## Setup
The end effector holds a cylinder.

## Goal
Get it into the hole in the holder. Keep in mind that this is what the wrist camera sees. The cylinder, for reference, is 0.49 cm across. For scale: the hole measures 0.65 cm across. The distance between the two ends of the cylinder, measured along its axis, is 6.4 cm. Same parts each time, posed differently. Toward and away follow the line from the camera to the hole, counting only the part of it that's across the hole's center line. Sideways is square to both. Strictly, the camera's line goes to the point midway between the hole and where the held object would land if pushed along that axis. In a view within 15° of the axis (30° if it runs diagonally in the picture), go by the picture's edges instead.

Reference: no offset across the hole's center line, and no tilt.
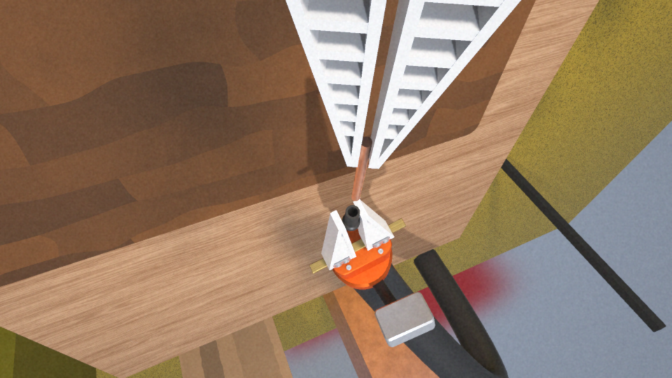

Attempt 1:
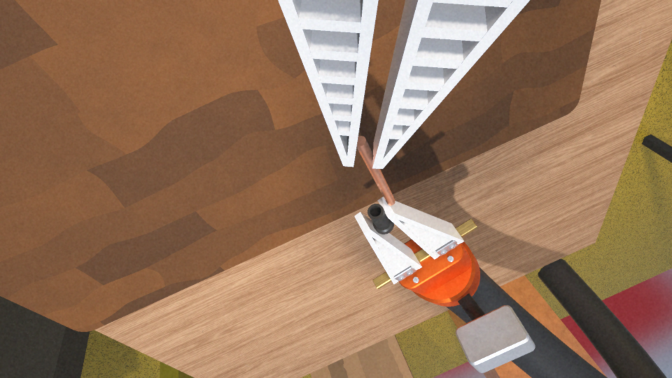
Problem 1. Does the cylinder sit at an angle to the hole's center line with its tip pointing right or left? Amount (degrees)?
0.0°

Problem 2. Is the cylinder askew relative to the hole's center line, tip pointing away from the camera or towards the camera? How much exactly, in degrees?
0.0°

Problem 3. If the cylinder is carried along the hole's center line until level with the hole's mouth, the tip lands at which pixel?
x=392, y=203

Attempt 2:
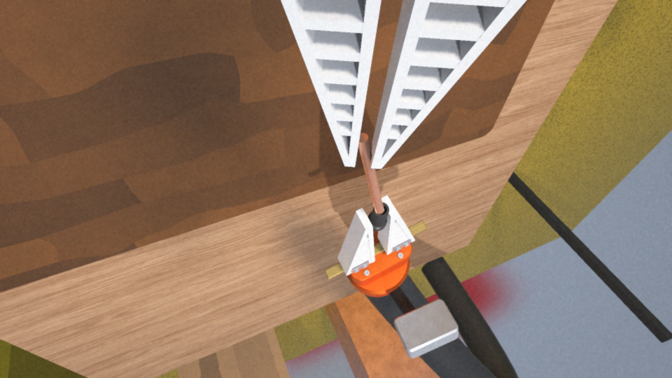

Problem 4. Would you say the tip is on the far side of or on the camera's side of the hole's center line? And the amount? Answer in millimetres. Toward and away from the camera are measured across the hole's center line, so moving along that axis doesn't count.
4.5 mm to the camera's side

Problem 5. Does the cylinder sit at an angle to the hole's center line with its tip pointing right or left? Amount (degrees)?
15.2° right

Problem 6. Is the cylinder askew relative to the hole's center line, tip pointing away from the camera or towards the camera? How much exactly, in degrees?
2.3° towards

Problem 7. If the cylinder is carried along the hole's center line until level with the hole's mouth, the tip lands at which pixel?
x=377, y=215

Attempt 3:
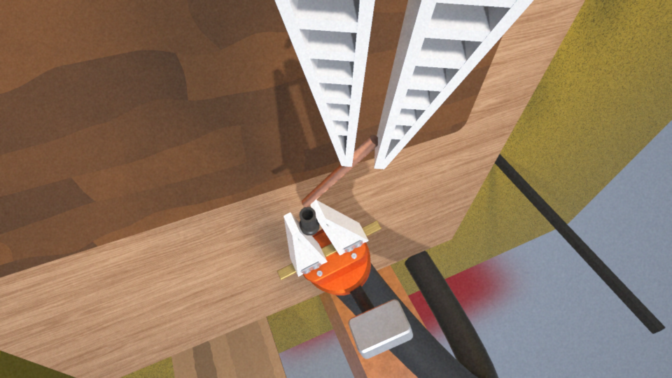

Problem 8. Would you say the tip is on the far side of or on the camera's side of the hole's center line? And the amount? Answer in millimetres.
3.0 mm to the far side

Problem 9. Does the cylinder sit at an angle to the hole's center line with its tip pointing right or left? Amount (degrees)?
30.4° left

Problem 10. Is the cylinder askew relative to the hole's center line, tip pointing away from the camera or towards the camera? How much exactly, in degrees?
1.7° towards

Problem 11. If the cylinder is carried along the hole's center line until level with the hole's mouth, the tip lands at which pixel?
x=306, y=209

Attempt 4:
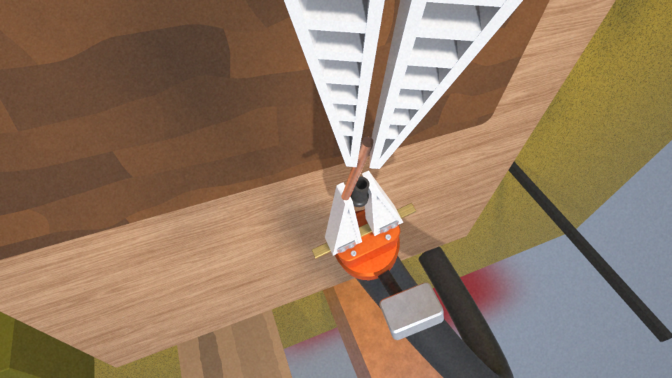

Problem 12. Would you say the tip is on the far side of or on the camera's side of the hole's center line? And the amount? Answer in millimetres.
9.3 mm to the camera's side

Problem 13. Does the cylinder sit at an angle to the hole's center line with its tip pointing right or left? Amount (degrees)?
5.7° left

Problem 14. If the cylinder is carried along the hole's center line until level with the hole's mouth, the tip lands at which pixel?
x=345, y=196

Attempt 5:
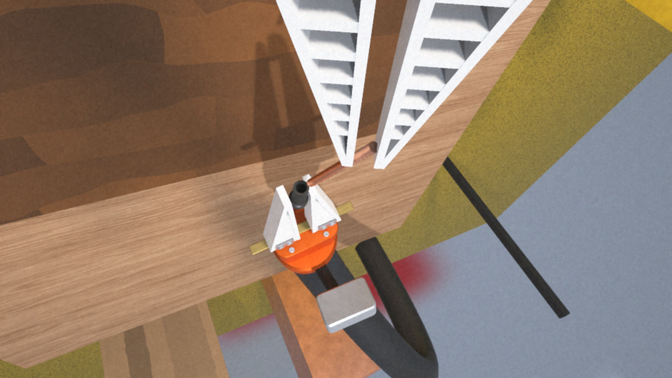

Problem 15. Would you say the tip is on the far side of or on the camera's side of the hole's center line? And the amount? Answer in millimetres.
1.2 mm to the far side

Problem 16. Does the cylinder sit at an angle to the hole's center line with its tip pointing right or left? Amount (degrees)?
17.8° left

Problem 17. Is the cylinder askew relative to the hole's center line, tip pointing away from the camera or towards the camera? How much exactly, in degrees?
0.9° away

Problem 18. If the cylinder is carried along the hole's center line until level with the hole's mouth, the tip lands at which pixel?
x=309, y=188

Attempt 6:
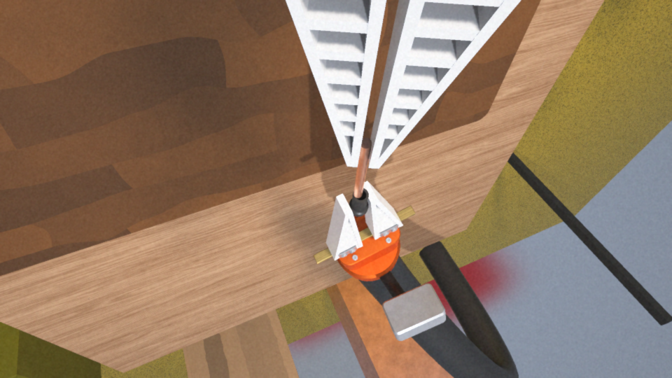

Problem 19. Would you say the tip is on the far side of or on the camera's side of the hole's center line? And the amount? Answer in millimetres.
1.4 mm to the camera's side

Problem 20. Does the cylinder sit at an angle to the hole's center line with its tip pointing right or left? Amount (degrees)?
0.5° right

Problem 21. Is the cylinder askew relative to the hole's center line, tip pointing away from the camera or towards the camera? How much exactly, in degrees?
1.6° away

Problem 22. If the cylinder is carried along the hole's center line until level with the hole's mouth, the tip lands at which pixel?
x=357, y=196

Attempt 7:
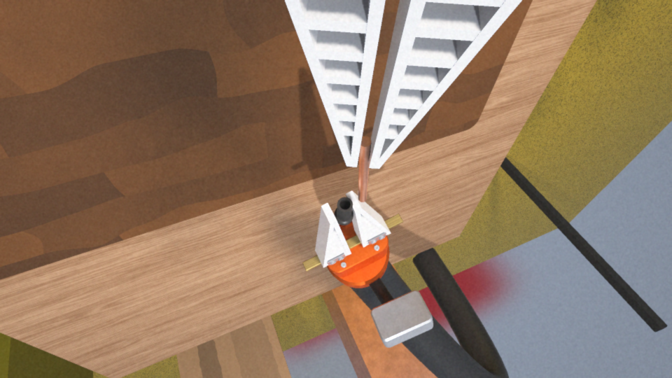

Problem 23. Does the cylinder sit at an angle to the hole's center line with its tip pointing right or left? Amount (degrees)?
3.8° right

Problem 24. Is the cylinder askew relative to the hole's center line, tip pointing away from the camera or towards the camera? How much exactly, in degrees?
0.1° away

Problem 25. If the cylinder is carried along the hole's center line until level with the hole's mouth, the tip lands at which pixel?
x=360, y=205
